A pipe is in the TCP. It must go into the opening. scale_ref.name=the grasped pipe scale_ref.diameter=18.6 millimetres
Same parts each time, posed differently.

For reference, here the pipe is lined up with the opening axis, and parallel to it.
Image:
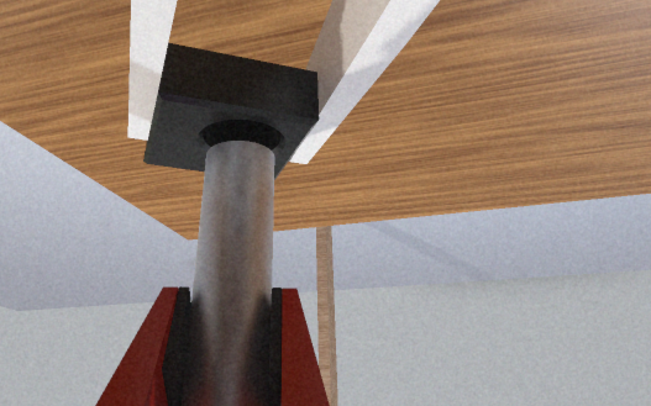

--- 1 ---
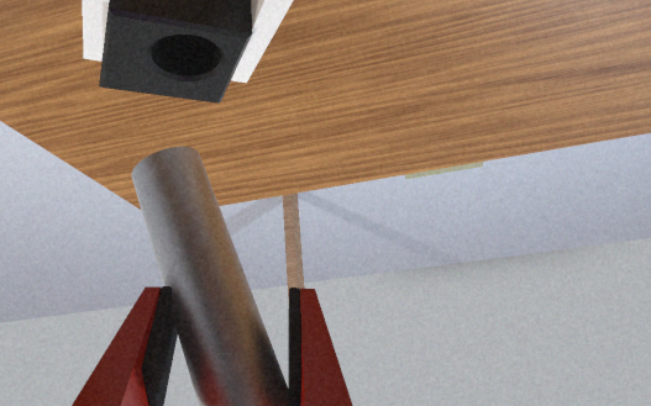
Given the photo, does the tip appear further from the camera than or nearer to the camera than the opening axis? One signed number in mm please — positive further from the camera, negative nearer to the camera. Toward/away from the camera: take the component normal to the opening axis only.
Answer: -3.1
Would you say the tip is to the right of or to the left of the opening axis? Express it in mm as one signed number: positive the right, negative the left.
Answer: -3.8
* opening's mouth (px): (186, 59)
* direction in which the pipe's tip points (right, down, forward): [-0.39, -0.77, 0.50]

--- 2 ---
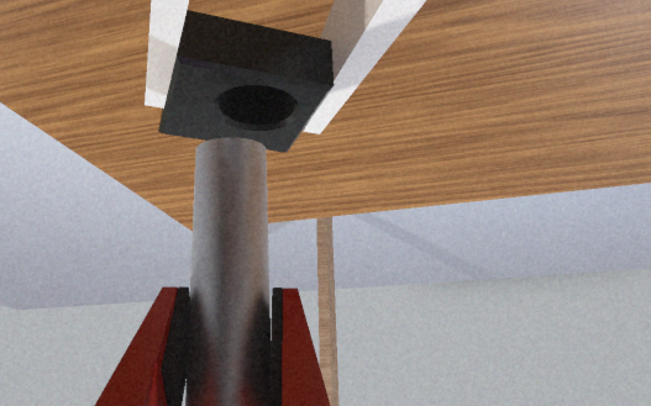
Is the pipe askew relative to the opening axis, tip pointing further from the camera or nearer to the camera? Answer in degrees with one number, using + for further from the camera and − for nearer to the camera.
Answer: -6
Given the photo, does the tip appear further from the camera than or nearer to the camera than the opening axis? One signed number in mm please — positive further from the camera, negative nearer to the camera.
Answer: -0.7
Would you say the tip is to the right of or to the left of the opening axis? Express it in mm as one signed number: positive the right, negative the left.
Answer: -6.3
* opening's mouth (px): (256, 109)
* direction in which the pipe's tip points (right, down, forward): [-0.04, -0.89, 0.46]

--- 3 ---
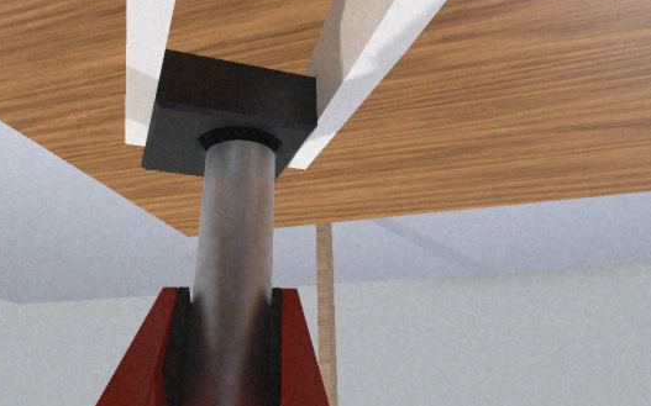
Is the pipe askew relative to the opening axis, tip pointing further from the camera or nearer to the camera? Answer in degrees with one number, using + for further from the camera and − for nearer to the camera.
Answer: 0
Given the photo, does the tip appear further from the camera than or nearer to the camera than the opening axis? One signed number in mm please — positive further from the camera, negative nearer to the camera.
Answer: -0.6
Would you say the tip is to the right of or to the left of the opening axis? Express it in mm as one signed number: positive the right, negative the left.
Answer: 0.5
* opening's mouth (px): (239, 148)
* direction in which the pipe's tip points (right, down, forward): [0.01, -0.84, 0.55]

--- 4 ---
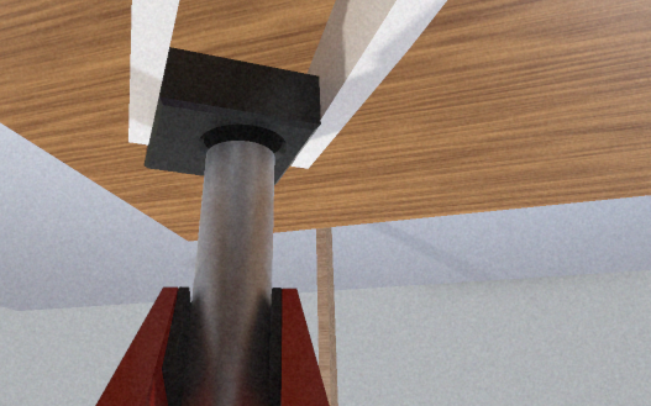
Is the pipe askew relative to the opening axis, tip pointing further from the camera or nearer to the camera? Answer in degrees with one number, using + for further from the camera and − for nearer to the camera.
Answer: 0
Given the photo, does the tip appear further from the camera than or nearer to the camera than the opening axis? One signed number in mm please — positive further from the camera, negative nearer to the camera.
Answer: 0.2
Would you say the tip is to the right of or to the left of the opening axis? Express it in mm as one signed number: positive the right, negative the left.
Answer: -0.4
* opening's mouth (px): (242, 146)
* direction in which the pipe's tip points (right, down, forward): [0.01, -0.83, 0.56]

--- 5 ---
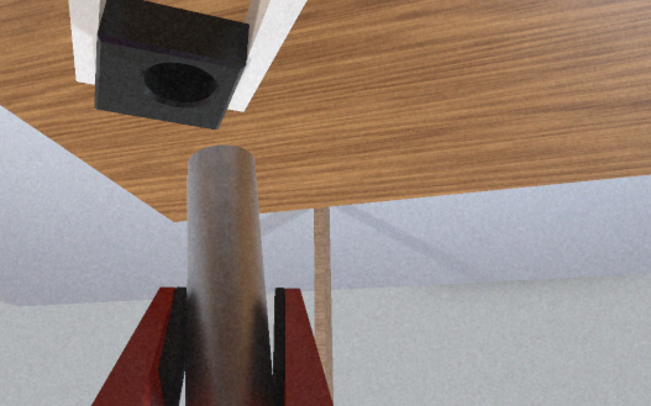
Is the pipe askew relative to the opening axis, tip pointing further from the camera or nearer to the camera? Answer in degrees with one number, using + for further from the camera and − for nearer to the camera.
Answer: 6
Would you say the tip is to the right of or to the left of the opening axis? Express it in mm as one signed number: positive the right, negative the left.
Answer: 14.9
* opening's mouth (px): (179, 86)
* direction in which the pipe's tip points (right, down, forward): [-0.11, -0.77, 0.63]

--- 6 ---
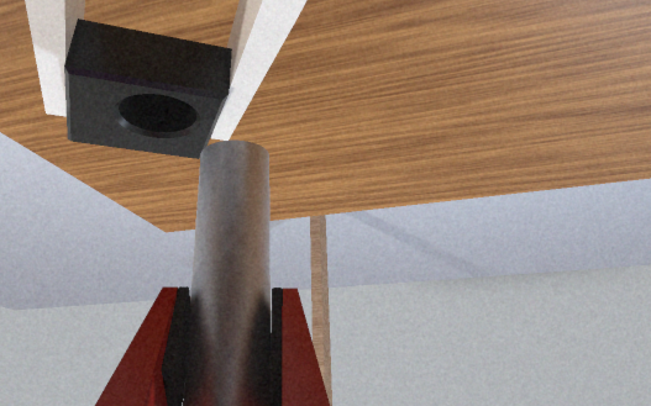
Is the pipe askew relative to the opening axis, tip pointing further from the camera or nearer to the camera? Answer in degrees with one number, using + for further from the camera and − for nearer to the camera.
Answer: 0
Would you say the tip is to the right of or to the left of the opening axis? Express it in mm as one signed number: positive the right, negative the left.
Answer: 22.4
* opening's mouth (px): (157, 117)
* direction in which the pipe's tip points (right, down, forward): [-0.02, -0.84, 0.54]

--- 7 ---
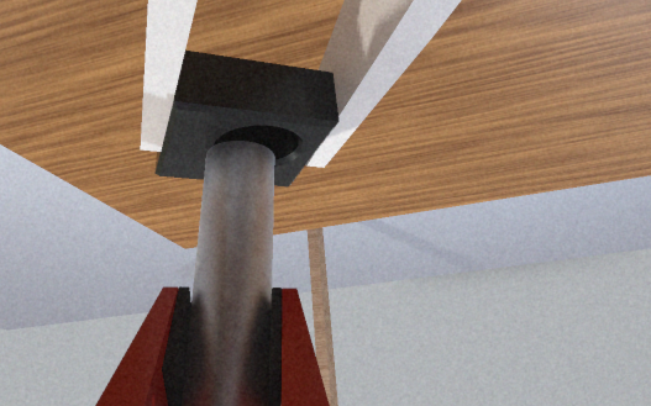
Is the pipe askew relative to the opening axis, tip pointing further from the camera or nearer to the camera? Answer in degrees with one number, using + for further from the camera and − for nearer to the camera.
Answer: 0
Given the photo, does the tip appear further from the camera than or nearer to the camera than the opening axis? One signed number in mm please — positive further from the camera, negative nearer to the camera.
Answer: 3.4
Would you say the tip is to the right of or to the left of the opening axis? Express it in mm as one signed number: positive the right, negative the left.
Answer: -4.9
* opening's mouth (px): (258, 148)
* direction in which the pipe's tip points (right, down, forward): [0.01, -0.83, 0.56]
